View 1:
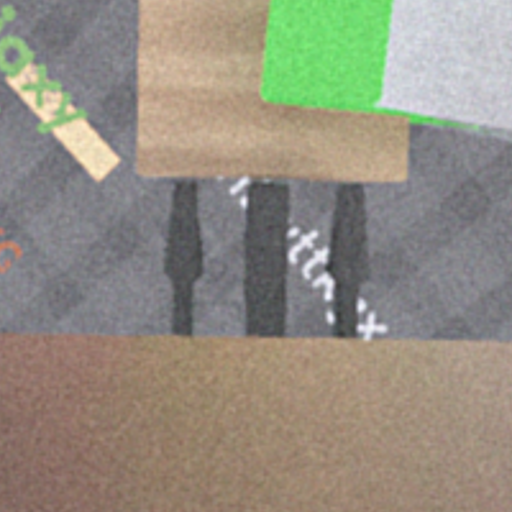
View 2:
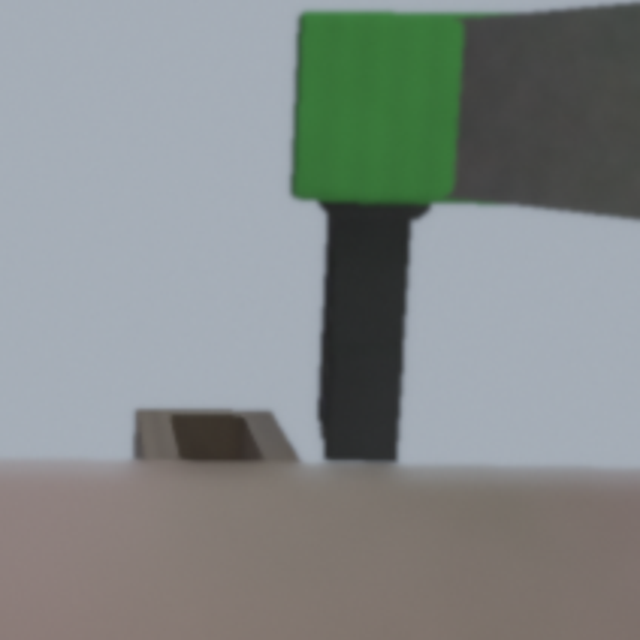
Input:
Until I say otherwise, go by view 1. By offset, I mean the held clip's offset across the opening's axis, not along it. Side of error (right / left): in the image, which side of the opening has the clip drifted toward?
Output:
Left
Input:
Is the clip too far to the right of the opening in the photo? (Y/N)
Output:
N
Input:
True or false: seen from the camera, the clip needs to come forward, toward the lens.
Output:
False
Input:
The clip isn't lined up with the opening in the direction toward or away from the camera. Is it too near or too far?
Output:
Too near
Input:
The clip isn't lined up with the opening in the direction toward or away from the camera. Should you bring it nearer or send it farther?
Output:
Farther
